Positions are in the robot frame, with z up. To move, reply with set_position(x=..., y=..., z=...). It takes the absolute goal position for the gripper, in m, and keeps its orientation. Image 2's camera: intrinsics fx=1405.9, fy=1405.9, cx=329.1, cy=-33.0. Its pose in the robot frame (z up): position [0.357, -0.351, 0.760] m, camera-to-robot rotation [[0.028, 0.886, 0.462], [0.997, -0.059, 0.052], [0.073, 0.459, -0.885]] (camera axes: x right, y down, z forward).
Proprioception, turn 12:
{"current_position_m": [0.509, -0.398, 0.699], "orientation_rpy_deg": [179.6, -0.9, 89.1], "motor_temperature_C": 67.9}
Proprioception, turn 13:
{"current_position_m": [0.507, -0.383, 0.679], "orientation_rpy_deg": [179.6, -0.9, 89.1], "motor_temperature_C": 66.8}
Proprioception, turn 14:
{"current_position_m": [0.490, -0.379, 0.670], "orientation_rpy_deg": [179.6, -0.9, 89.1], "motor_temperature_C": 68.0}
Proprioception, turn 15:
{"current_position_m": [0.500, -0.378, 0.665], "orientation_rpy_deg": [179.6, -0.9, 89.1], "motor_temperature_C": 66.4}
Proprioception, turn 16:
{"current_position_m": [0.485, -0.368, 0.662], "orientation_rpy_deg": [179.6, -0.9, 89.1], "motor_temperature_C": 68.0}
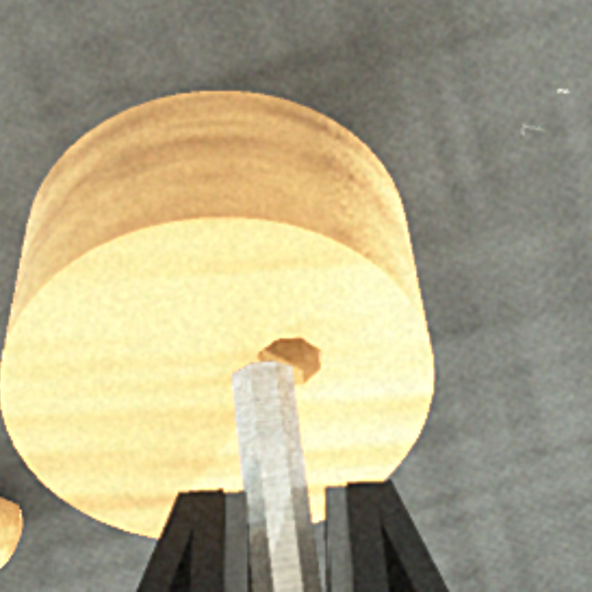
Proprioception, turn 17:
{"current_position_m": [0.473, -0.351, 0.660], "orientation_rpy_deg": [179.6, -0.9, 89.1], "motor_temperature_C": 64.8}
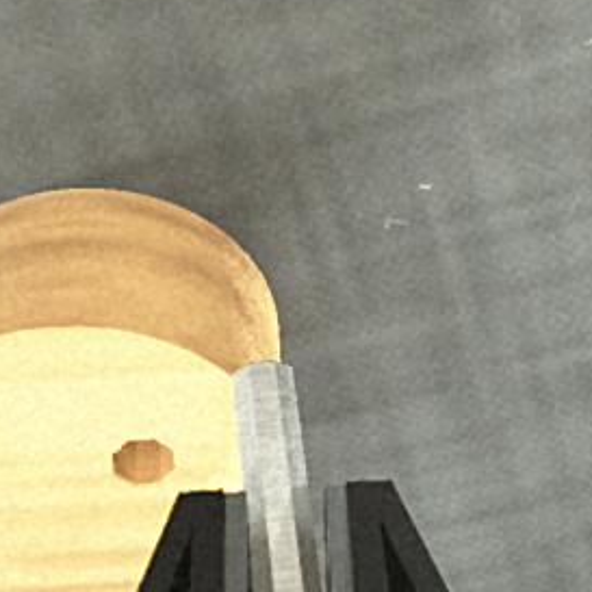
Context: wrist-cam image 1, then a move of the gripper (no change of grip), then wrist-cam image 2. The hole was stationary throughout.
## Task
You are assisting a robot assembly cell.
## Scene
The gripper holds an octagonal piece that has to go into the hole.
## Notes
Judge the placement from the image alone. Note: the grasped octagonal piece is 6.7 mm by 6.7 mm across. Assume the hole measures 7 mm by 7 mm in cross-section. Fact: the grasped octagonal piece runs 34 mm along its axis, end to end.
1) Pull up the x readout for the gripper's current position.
0.473
